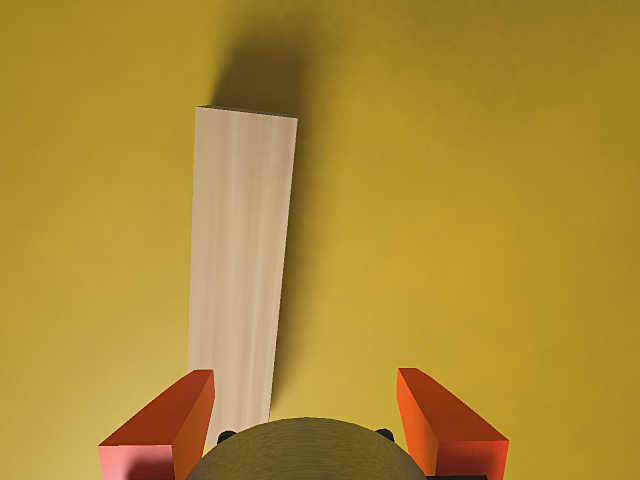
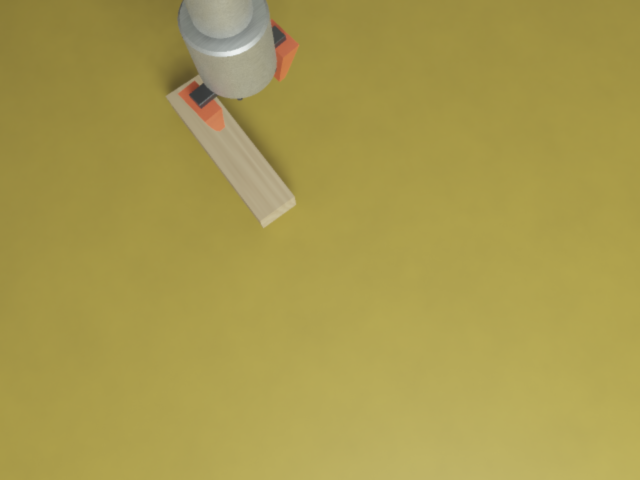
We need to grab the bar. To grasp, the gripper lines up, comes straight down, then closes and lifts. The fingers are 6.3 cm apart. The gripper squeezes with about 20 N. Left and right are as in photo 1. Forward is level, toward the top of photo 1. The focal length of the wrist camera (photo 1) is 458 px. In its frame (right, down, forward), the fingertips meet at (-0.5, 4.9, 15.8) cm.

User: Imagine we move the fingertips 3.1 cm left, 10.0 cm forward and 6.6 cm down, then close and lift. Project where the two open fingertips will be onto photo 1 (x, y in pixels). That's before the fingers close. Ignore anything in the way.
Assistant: (152, 80) and (305, 81)

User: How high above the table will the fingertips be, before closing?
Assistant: 1.4 cm

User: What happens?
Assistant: The fingers miss it, and close on air.
